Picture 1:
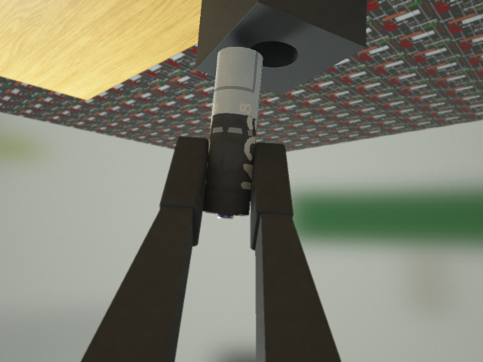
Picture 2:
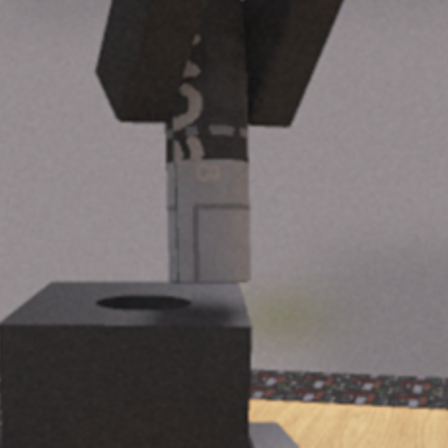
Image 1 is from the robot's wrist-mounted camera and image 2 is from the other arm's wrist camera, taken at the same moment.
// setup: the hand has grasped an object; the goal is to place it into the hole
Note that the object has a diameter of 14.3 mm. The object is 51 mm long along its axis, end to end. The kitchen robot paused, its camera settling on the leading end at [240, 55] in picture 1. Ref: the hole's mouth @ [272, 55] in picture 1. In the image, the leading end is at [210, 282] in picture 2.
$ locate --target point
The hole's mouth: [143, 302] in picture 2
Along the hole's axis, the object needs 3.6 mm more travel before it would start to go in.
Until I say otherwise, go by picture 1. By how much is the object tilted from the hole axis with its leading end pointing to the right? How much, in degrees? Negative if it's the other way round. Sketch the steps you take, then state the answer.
Leading end at [240, 55]
50 mm back along its center line: [225, 214]
If it were straight, that would be at [229, 214]
The difference has a component of 4.1 px to the left
At about 3.34 px/mm, that's 4.1 / 3.34 = 1.2 mm
Its back end leans asin(1.2 / 50) = 1° that way, so its leading end points to the right
Final answer: +1
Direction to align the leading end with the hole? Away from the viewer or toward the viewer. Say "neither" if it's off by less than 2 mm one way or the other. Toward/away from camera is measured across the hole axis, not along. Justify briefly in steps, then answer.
Picture 1: leading end at [240, 55], hole at [272, 55]
Picture 2: leading end at [210, 282], hole at [143, 302]
Let g be the gap along the axis, d the offset away from picture 1's camera, and s the offset to the right in picture 1
s ≈ -10.4 mm
In picture 1 it looks 0.5 mm out along the axis: 0.87 g + 0.49 d + 0.02 s = 0.5
In picture 2 it looks 11.5 mm across the axis (right is positive): -0.41 d - 0.91 s = 11.5
Solving: g = 3.6 mm, d = -5.0 mm
Final answer: Away
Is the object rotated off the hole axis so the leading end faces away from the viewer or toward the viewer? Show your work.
If it were straight, the object would be seen about 61° from end-on
It's seen about 67° from end-on
Its back end leans 67 - 61 = 6° away from the viewer, so its leading end points toward the viewer
Final answer: Toward
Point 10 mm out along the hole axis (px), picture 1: [271, 83]
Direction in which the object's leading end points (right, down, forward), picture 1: [0.09, -0.99, 0.07]
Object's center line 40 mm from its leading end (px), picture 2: [203, 54]
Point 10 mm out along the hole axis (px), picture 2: [143, 244]
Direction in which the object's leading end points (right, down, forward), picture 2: [0.02, 0.99, 0.16]
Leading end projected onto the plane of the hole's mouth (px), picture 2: [209, 302]
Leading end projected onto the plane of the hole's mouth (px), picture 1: [241, 45]
